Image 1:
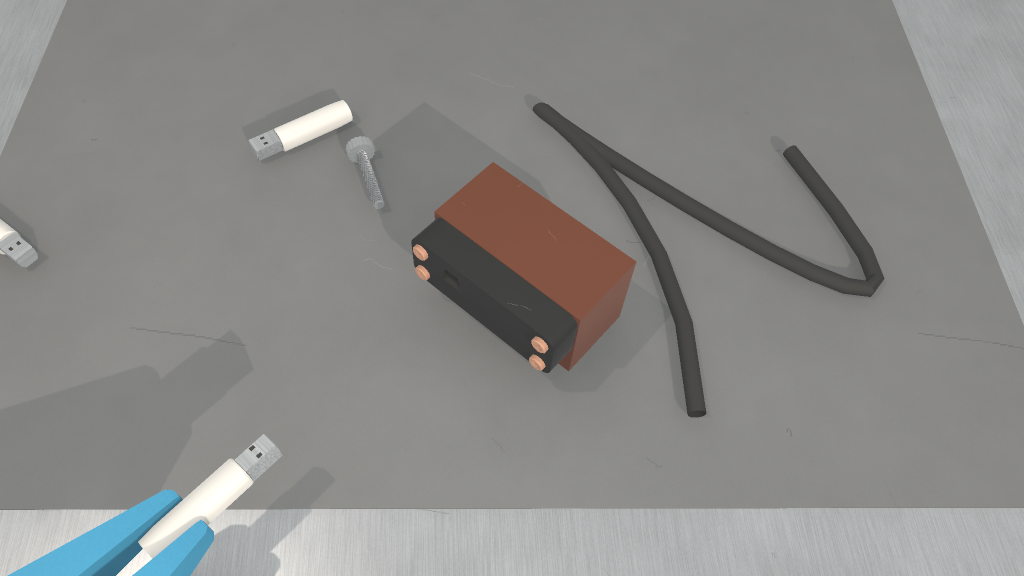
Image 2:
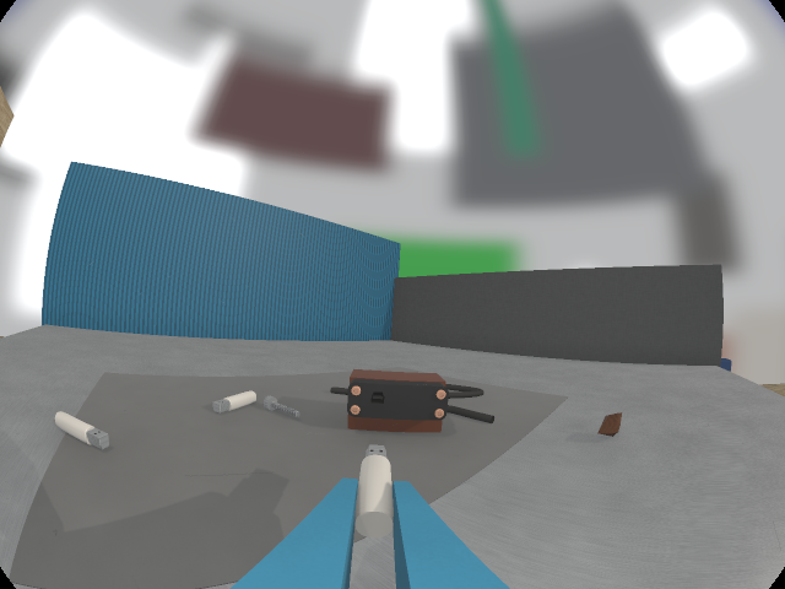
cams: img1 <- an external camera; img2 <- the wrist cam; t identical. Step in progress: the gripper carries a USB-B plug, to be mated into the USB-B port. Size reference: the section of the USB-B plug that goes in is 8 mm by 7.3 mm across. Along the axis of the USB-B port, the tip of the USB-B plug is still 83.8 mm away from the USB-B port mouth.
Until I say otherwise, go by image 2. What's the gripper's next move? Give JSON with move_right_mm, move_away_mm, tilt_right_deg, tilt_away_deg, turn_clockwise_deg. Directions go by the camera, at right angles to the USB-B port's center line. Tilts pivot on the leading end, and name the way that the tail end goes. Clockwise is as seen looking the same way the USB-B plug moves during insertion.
{"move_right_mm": 0.0, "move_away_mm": -0.1, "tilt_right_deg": 0, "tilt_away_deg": 0, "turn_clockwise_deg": 0}
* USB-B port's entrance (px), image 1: (451, 279)
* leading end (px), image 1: (272, 443)
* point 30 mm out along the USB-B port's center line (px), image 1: (392, 333)
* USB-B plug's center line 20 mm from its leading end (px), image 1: (221, 488)
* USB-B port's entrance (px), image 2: (377, 397)
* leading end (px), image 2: (376, 452)
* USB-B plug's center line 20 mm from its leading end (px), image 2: (375, 477)
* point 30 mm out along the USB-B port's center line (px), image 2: (377, 411)
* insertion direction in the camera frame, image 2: [-0.04, 0.07, 1.00]
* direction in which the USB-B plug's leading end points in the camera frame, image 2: [-0.04, 0.08, 1.00]
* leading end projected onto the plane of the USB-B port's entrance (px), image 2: (377, 397)
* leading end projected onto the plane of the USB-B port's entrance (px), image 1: (451, 280)
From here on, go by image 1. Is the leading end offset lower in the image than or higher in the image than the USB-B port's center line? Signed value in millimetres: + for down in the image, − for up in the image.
0
